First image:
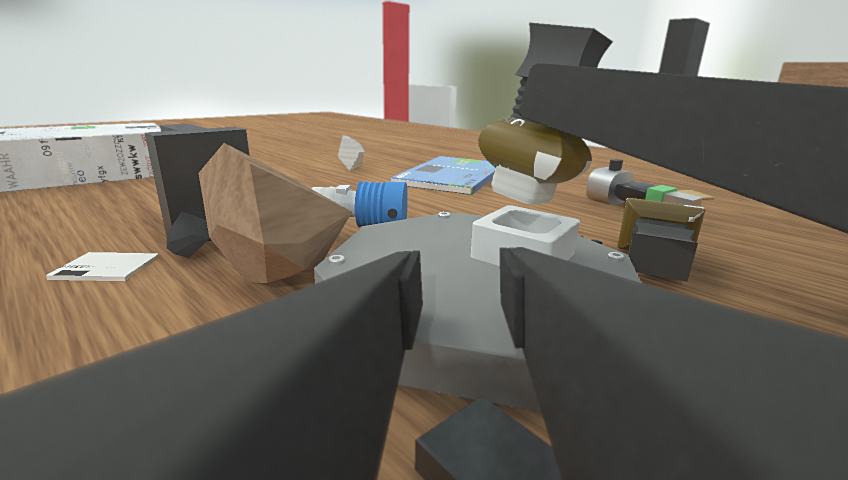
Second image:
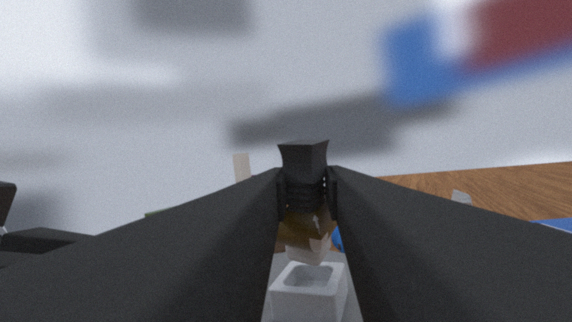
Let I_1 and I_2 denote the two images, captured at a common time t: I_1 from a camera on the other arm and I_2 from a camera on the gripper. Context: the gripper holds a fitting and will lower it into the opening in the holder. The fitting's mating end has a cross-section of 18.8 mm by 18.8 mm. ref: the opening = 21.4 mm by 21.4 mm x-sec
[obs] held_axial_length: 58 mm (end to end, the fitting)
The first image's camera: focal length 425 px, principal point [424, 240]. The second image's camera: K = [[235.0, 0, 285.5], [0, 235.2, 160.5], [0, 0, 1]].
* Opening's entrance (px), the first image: [527, 221]
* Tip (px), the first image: [520, 196]
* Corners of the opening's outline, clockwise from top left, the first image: [488, 222], [513, 209], [564, 220], [543, 234]
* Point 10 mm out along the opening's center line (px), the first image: [530, 195]
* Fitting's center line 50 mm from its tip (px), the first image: [563, 56]
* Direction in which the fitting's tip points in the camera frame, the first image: [-0.22, 0.92, 0.33]
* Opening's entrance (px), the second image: [308, 274]
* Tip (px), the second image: [308, 254]
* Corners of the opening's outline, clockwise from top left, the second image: [295, 264], [334, 266], [325, 288], [280, 284]
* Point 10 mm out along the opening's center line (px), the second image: [306, 254]
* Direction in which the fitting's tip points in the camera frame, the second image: [0.05, 0.98, 0.17]
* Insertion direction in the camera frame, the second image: [0.13, 0.99, -0.01]
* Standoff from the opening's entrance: 8.9 mm
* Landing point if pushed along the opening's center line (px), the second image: [311, 271]
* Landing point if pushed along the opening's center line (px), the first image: [518, 218]

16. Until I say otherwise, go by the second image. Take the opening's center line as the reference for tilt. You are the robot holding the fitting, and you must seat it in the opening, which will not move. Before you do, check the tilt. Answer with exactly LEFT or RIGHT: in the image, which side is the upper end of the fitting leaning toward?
RIGHT

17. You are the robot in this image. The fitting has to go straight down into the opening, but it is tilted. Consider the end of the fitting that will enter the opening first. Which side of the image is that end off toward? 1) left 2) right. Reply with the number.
1

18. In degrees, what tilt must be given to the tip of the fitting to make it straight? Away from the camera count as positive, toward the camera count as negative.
-10°

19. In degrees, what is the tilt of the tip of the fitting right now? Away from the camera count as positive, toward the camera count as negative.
+10°

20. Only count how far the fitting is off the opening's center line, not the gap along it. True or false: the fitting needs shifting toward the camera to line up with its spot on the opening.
True

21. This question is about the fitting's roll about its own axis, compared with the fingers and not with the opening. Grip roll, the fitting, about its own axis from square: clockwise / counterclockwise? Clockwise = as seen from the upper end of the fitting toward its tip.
Clockwise

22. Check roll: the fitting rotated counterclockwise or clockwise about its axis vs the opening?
Clockwise

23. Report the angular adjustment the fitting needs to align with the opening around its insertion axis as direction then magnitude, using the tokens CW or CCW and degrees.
CCW 7

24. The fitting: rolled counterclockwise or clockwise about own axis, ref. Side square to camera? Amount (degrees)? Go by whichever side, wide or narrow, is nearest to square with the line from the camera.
Clockwise, 24°
